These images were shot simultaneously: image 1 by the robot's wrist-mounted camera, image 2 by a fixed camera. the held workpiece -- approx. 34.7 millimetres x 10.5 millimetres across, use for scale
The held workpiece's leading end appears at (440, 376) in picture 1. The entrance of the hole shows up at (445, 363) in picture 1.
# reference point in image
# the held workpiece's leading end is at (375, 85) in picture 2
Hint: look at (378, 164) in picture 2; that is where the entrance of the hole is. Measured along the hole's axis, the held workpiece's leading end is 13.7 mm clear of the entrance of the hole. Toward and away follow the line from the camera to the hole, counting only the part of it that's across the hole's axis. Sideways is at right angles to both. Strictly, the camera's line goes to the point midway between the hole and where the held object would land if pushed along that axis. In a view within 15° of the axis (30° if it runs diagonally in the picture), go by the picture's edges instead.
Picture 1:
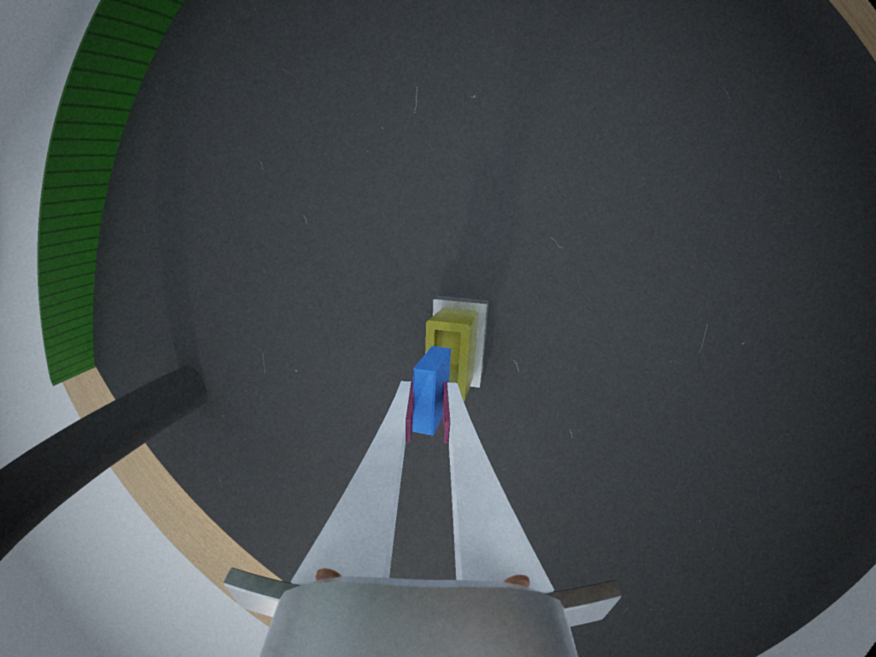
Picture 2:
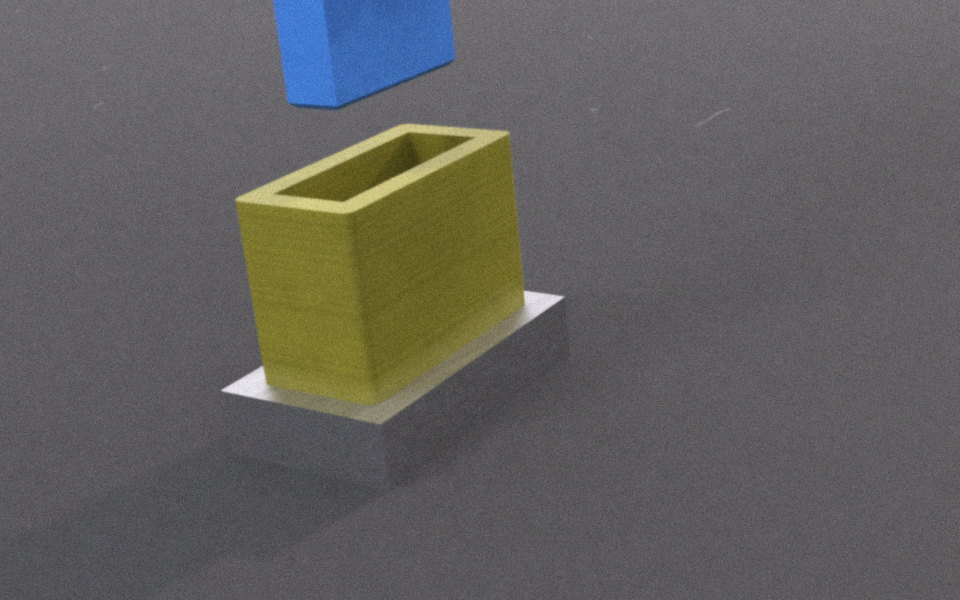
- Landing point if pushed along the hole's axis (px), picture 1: (446, 366)
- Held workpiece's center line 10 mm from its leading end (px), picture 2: (368, 28)
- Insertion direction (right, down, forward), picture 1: [0.27, -0.27, 0.93]
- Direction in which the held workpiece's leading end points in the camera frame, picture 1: [0.27, -0.27, 0.93]
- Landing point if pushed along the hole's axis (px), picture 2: (385, 160)
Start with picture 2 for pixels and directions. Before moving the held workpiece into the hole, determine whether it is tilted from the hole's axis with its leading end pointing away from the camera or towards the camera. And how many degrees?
0°
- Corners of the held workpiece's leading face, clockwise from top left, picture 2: (297, 107), (410, 63), (448, 65), (336, 110)
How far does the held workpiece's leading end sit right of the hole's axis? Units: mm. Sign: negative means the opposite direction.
1.3
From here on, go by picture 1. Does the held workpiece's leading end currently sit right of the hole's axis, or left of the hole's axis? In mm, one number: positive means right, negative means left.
1.1
